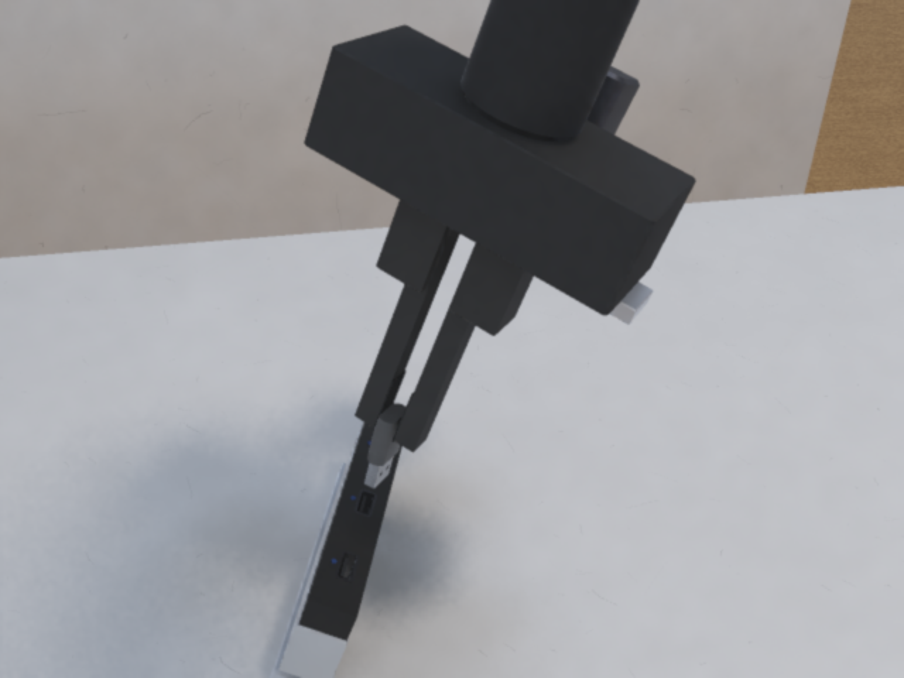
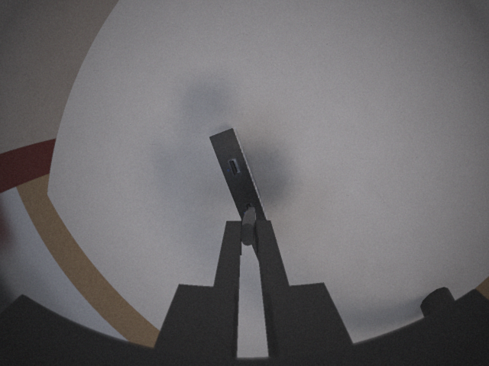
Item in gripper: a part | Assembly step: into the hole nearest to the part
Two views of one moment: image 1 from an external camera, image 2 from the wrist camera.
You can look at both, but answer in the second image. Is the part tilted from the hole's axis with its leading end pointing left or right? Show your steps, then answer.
Leading end at (251, 214)
30 mm back along its center line: (247, 233)
If it were straight, that would be at (253, 233)
The difference has a component of 5.4 px left
At about 1.68 px/mm, that's 5.4 / 1.68 = 3.2 mm
Its rear end leans asin(3.2 / 30) = 6° that way, so its leading end points right
So: right
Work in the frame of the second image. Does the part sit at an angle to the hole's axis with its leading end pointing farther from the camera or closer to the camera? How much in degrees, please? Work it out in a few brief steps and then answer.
If it were straight, the part would be seen about 22° from end-on
It's seen about 22° from end-on
Its rear end leans 22 - 22 = 0°
So: 0°
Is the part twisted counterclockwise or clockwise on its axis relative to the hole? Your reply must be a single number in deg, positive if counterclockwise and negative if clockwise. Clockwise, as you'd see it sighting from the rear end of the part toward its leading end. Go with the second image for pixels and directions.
-20
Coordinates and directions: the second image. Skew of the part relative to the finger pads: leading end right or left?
right
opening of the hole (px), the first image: (365, 502)
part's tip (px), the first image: (376, 479)
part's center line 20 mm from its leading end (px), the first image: (387, 438)
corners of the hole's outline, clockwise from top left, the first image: (362, 490), (374, 494), (368, 515), (356, 511)
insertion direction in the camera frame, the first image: [-0.33, 0.78, 0.53]
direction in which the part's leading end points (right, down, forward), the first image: [-0.24, 0.83, 0.50]
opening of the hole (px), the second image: (251, 210)
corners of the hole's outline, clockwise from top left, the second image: (245, 204), (251, 202), (256, 216), (250, 218)
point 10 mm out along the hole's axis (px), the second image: (251, 215)
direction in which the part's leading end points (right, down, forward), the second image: [0.11, -0.22, 0.97]
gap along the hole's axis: 12.2 mm
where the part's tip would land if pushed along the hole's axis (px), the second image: (251, 209)
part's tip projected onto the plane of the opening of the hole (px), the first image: (367, 501)
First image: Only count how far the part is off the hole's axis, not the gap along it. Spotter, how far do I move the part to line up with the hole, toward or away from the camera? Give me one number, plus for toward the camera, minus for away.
+1.3 mm
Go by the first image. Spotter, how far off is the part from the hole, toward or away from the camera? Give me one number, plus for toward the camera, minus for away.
-1.3 mm
